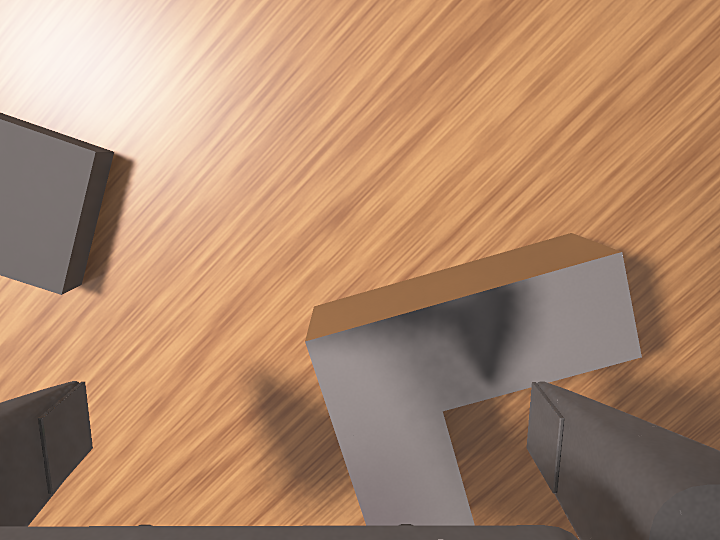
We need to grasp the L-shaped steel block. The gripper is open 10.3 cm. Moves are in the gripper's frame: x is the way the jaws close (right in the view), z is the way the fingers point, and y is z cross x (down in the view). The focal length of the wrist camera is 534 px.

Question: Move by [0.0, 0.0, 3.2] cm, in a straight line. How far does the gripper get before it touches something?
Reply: About 1.9 cm
